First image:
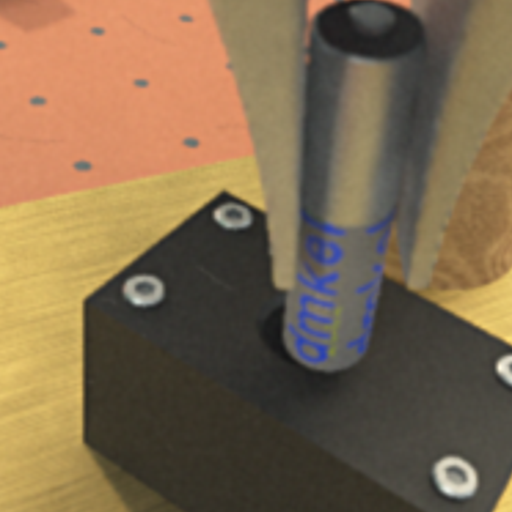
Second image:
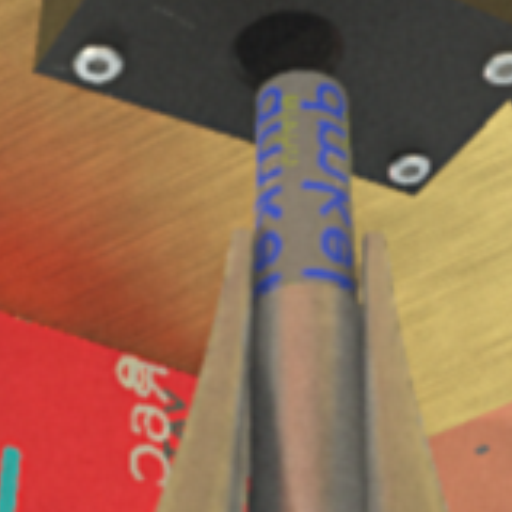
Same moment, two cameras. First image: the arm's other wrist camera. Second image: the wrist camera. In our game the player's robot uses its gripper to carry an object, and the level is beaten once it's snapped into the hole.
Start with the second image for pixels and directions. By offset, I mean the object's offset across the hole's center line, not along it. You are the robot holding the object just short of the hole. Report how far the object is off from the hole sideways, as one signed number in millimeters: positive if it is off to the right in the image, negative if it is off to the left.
+1.0 mm
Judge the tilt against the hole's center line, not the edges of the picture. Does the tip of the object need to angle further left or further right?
Further left
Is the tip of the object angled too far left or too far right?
Too far right
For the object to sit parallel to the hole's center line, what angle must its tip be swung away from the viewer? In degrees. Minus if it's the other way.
3.4
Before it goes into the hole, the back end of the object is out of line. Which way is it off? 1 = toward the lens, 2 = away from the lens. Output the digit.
2
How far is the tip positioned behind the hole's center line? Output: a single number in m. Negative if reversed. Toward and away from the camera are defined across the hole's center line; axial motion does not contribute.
0.0045
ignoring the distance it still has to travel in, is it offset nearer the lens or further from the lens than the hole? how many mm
further from the lens, 4.5 mm
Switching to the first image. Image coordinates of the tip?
[325, 338]
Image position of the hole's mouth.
[308, 328]
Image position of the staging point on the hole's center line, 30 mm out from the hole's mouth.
[361, 139]
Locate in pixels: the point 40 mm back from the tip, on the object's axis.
[364, 65]
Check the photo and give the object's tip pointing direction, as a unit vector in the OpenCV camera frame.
[-0.04, 0.66, 0.75]
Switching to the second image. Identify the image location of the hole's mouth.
[286, 53]
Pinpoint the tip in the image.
[301, 97]
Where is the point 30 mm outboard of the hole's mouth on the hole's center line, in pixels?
[325, 296]
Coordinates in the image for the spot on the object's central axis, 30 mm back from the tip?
[306, 367]
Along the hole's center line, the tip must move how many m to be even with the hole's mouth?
0.0030 m
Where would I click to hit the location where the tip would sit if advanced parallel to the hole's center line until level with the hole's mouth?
[298, 77]
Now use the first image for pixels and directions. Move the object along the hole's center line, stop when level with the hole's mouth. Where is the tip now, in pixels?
[320, 353]
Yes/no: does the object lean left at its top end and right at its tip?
yes
